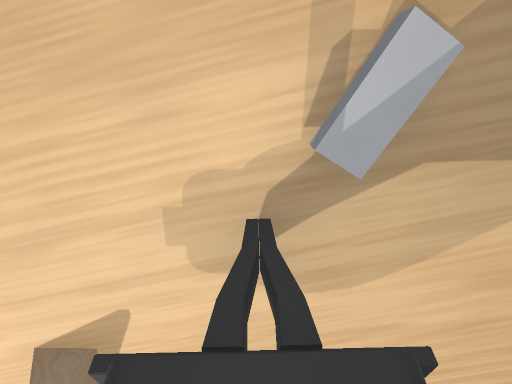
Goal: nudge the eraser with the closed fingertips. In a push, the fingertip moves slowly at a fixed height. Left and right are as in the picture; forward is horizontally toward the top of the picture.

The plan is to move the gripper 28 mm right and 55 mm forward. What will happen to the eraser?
It slides, and turns clockwise by about 20° (seen from above).

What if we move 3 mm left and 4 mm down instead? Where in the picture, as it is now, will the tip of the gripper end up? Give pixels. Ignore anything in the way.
(253, 227)
